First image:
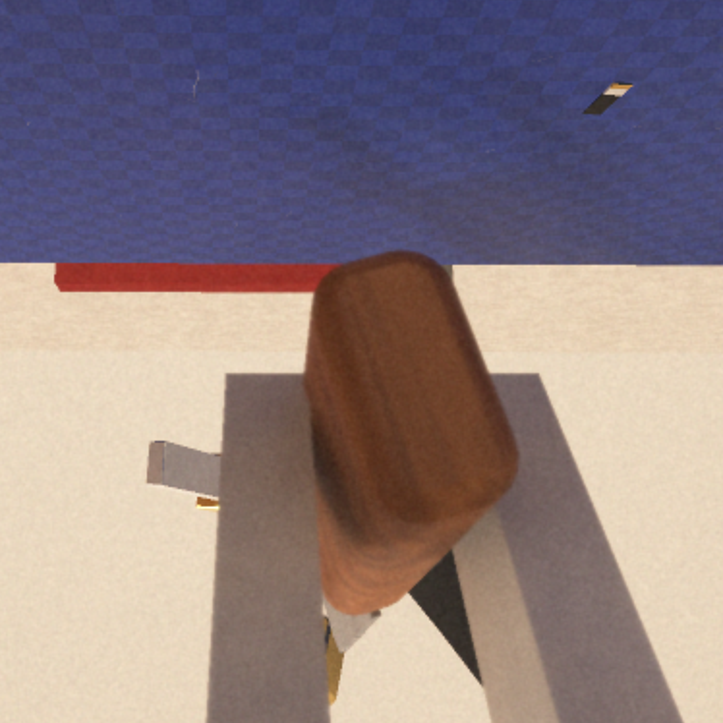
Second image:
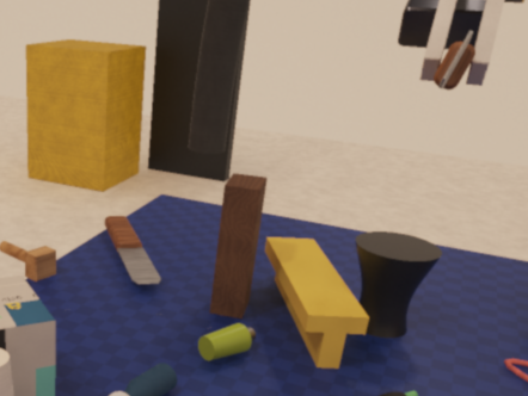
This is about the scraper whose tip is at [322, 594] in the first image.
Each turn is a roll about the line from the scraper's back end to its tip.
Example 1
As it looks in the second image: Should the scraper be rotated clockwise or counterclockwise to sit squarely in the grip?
counterclockwise
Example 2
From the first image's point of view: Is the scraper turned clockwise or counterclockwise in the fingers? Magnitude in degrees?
counterclockwise, 16 degrees
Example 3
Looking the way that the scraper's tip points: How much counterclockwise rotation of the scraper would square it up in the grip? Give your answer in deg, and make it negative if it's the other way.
-16
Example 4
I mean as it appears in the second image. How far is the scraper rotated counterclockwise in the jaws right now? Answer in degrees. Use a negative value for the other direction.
-16
